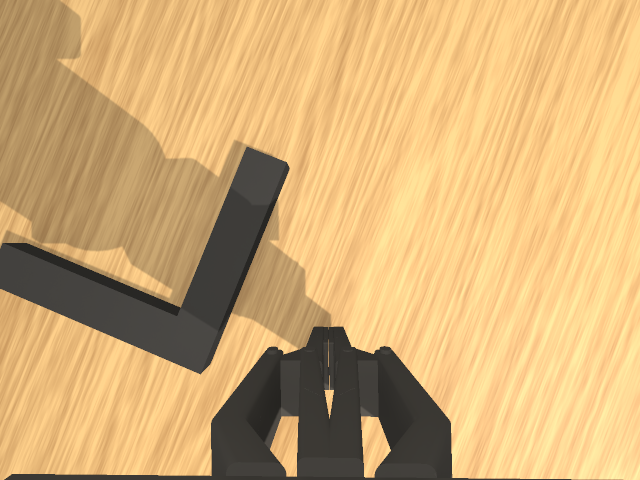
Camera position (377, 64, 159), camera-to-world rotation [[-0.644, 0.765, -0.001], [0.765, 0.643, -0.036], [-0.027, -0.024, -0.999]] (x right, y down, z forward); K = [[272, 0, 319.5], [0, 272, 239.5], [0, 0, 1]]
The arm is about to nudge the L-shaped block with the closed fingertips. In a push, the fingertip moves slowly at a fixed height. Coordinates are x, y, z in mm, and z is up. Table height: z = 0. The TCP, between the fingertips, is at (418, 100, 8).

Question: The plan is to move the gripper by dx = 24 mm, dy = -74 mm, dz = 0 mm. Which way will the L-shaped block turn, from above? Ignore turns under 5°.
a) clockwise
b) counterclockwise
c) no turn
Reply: c

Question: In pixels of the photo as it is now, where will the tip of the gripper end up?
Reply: (200, 292)

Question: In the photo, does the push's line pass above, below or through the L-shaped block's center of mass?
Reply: Through it

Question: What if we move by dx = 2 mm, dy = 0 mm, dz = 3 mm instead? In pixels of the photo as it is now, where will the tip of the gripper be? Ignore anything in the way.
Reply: (325, 351)

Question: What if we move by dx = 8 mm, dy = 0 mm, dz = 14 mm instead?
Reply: (318, 369)

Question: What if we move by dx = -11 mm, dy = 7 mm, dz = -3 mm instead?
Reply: (351, 336)
